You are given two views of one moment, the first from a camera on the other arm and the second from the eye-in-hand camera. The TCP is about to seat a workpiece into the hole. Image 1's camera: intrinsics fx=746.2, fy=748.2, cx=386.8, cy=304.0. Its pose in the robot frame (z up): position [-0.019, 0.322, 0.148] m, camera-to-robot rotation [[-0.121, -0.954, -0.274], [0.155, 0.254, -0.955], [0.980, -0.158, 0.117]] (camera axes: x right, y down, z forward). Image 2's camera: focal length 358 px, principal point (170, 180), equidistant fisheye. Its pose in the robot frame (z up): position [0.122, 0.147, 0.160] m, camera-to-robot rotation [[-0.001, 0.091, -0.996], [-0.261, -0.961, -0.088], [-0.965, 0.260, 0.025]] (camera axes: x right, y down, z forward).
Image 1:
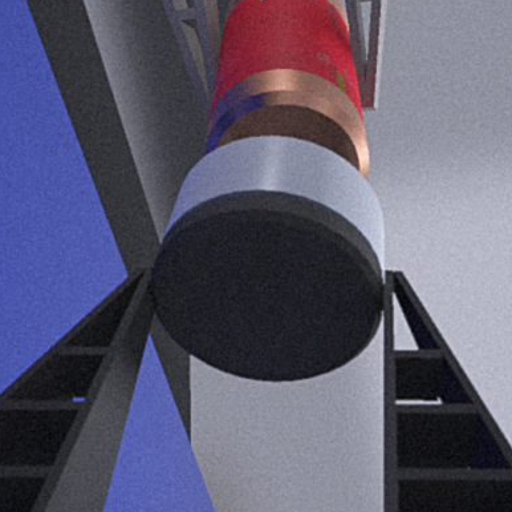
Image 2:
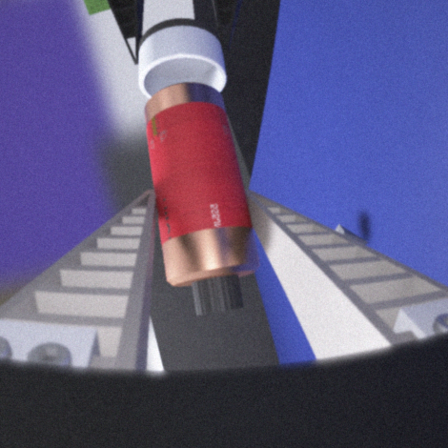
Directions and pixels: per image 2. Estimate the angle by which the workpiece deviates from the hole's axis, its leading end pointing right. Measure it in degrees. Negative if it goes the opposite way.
-6

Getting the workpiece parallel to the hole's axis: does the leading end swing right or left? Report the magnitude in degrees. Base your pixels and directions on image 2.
6° right

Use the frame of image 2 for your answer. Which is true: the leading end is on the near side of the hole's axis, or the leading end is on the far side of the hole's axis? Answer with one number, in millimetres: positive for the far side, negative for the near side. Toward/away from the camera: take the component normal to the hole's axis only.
-3.8

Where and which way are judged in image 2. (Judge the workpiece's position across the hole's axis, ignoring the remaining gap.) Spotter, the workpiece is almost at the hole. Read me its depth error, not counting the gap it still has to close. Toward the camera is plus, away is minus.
+3.8 mm

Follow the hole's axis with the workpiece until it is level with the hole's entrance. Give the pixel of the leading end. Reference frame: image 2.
(181, 78)

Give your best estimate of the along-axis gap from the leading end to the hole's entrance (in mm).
13.7

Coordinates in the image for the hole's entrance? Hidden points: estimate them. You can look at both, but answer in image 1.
(281, 226)

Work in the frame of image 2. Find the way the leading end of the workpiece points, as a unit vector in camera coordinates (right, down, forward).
[-0.14, -0.92, 0.36]

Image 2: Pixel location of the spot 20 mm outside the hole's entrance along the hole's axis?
(185, 119)

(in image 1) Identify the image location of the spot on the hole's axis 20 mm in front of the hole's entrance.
(290, 170)

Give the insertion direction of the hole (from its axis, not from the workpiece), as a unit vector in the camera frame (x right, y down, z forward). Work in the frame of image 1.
[0.00, 0.68, -0.74]

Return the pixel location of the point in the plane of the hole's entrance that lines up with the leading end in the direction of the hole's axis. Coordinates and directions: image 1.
(281, 210)

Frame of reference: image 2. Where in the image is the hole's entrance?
(182, 82)

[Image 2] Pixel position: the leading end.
(183, 103)

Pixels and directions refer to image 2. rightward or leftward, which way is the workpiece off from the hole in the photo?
leftward

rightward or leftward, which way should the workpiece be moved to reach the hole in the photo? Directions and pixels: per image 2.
rightward

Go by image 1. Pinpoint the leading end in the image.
(287, 171)

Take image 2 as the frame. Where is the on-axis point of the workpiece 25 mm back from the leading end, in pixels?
(192, 154)

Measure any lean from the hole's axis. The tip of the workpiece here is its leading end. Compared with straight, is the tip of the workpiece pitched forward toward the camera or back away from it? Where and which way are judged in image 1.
The tip is pitched forward toward the camera.

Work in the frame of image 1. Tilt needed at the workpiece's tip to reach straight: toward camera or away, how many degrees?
Away, 2°

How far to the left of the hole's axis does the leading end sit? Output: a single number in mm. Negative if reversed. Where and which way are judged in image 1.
0.5

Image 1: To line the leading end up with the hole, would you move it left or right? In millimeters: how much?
0.5 mm right
